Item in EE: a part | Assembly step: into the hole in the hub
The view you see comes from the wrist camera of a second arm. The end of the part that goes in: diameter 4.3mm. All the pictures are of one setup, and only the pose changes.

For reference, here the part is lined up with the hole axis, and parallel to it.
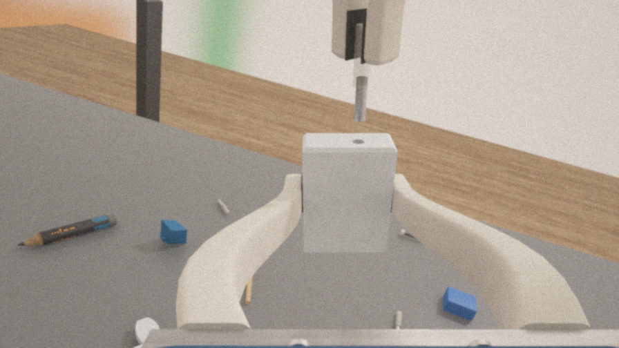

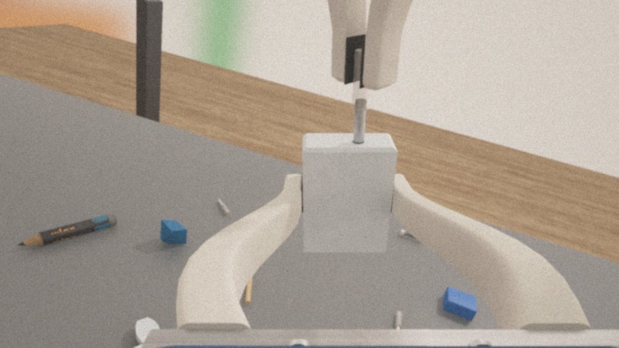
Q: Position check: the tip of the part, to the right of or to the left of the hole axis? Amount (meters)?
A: right, 0.0001 m
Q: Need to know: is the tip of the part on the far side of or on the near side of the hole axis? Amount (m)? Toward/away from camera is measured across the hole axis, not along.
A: near side, 0.0001 m
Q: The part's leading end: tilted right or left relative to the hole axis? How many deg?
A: 0°

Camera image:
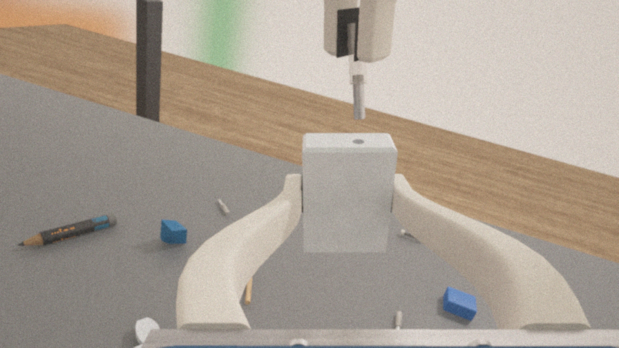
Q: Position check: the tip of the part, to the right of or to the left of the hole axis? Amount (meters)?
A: 0.0000 m
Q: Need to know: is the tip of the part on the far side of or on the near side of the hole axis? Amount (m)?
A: far side, 0.0012 m
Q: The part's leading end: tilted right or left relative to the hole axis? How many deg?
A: right, 6°

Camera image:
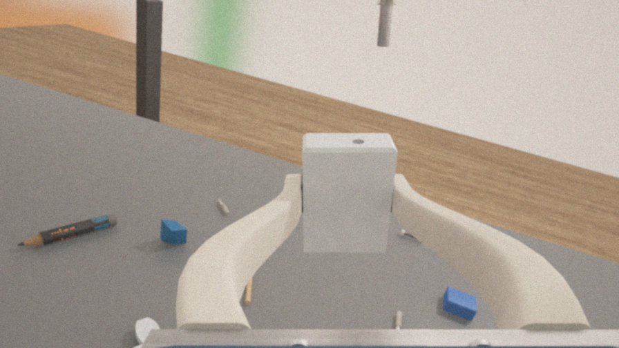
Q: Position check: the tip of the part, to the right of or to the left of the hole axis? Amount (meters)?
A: right, 0.0065 m
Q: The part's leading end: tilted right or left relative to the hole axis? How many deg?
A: 0°

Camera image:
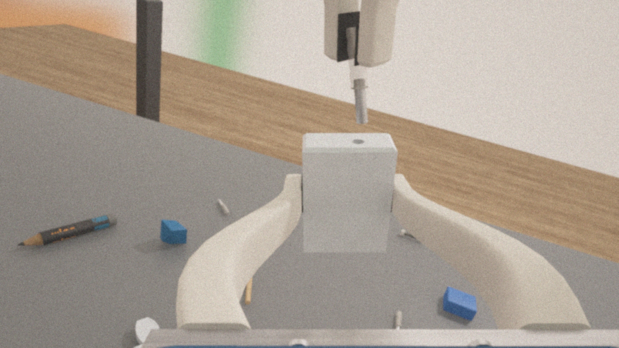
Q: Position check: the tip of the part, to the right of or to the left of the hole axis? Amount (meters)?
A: right, 0.0011 m
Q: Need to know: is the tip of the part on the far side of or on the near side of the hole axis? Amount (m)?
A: near side, 0.0002 m
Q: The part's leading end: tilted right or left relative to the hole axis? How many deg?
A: right, 8°

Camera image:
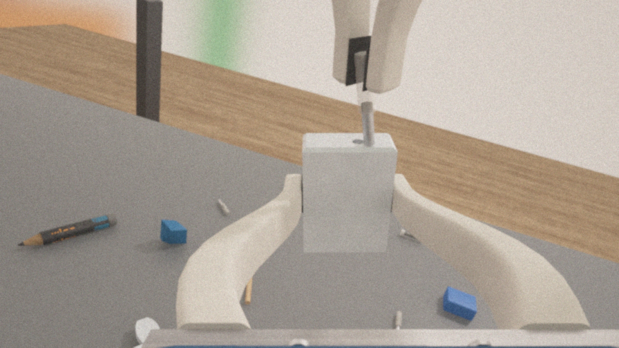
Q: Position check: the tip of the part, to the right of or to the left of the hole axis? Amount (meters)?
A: right, 0.0044 m
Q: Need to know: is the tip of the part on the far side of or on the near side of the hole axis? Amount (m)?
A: near side, 0.0024 m
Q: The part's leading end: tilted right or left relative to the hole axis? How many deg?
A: right, 7°

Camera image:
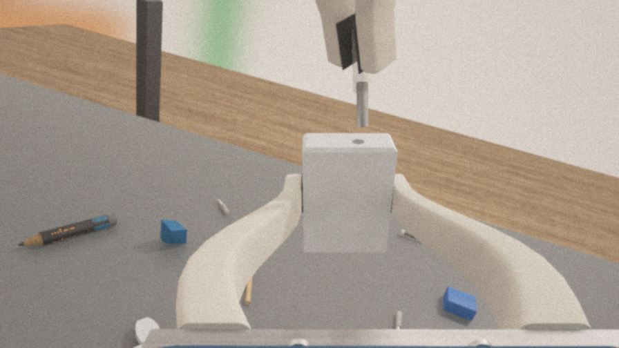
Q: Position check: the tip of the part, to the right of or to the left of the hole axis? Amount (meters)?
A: right, 0.0013 m
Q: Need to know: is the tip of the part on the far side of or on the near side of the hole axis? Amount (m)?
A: near side, 0.0021 m
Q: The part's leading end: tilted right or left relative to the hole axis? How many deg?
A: right, 4°

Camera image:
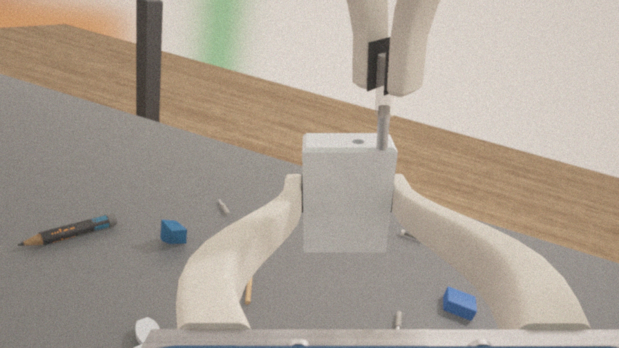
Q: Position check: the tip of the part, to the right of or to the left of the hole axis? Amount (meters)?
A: right, 0.0092 m
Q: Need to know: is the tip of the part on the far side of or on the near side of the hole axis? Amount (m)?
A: near side, 0.0062 m
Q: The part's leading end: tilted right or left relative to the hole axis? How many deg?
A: right, 2°
